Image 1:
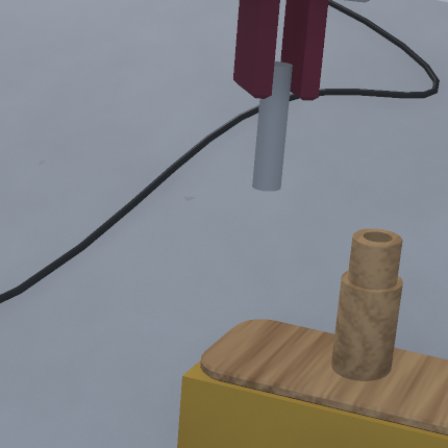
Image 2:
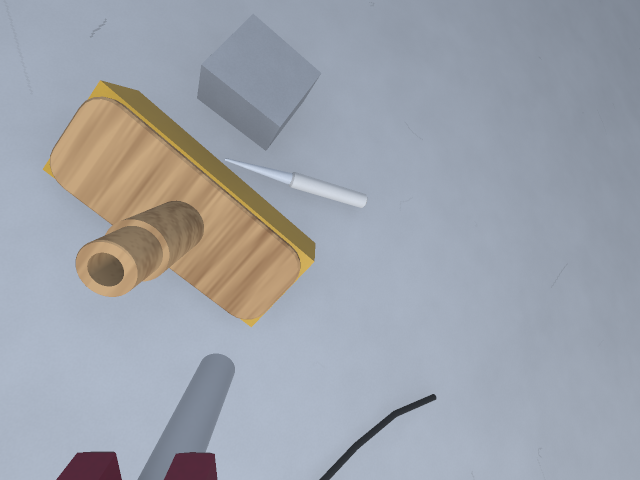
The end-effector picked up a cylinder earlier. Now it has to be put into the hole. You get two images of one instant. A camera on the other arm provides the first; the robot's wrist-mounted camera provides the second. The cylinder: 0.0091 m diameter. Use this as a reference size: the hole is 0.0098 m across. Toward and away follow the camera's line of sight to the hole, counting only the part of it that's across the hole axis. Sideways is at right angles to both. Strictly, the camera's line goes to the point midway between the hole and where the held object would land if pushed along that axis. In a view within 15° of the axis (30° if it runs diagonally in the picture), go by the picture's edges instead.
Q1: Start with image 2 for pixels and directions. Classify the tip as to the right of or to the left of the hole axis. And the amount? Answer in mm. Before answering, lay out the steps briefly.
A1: Tip at (217, 368), hole at (105, 269)
Gap along the axis ≈ 10.5 mm
Pushed straight in, it lands at (228, 344)
Its miss has a component of 141.5 px to the right
Scale that way ≈ 3.68 px/mm
Offset = 141.5 / 3.68 = 38.5 mm
=> 38.5 mm right
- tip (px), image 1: (266, 187)
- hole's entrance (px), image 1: (377, 236)
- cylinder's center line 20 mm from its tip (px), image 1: (271, 128)
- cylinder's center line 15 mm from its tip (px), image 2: (196, 415)
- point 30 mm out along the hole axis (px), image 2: (1, 332)
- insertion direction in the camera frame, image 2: [0.00, -0.29, 0.96]
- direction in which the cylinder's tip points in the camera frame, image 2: [0.00, -0.29, 0.96]
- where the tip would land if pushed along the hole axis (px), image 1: (263, 217)

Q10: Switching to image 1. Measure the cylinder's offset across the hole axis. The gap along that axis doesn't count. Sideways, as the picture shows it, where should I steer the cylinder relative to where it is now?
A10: Further right

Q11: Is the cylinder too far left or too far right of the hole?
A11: left
